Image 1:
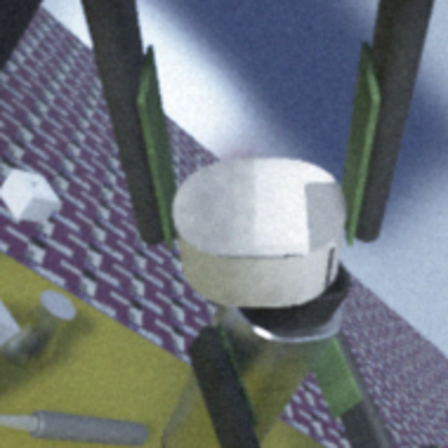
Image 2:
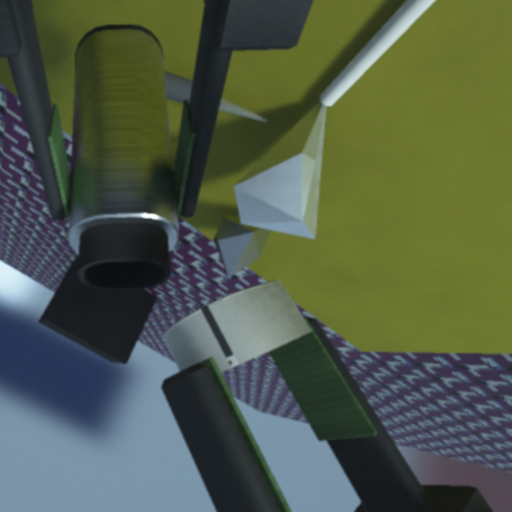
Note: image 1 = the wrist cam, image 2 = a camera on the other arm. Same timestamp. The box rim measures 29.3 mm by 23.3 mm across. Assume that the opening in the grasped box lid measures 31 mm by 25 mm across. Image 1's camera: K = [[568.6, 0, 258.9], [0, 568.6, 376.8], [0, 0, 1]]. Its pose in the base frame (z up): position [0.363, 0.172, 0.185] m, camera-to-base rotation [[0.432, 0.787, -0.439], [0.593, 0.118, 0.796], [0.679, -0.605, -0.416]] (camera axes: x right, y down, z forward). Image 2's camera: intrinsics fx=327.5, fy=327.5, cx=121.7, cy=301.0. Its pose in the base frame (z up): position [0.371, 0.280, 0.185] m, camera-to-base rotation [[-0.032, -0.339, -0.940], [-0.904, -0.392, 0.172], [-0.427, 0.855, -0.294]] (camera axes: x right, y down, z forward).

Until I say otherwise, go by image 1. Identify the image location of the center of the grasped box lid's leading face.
[259, 256]
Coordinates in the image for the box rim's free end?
[304, 268]
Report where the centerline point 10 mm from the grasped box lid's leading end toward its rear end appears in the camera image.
[259, 223]
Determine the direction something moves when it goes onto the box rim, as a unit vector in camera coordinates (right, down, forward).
[-0.34, 0.59, 0.73]
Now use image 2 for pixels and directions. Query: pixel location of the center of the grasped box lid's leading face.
[220, 309]
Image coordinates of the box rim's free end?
[124, 276]
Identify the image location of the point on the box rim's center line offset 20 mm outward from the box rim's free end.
[126, 337]
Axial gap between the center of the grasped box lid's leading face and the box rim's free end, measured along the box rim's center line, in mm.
15.4 mm
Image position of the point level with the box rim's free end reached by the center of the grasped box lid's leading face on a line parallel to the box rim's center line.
[214, 259]
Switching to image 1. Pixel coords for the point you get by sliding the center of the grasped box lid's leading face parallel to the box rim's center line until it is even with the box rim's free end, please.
[238, 303]
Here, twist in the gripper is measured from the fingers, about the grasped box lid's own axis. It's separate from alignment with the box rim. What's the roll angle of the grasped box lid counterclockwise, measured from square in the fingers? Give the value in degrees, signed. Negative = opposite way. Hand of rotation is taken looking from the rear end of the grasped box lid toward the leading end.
0
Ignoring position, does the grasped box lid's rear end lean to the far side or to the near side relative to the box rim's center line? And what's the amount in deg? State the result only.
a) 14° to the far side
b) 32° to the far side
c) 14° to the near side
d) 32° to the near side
c
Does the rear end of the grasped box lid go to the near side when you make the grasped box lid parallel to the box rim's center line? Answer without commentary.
no
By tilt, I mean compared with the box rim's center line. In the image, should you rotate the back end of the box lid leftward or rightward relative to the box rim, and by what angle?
Rightward, 17°
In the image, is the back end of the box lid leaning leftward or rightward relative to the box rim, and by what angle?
Leftward, 17°
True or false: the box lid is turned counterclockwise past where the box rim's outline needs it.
False
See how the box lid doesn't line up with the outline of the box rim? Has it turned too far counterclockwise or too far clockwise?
clockwise
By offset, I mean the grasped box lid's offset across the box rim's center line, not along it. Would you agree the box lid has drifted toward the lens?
Yes
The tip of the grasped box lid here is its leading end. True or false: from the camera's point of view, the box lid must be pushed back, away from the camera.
True
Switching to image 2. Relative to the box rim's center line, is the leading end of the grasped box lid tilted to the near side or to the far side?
near side
